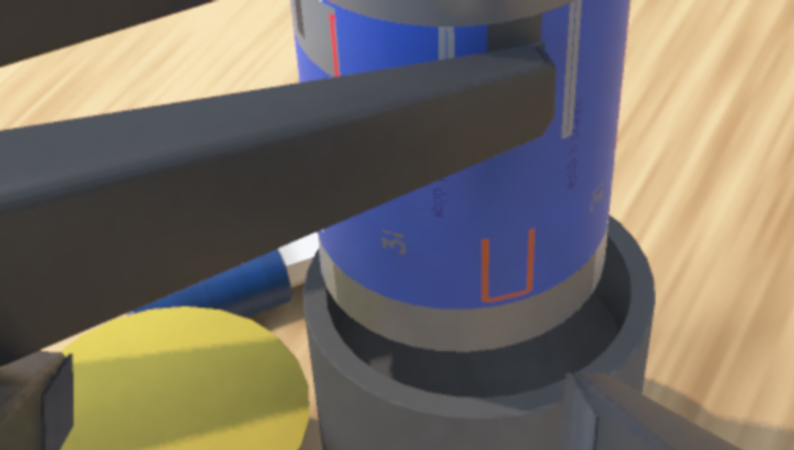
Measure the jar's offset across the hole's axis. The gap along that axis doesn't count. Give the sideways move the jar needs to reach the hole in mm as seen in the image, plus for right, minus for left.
+3 mm
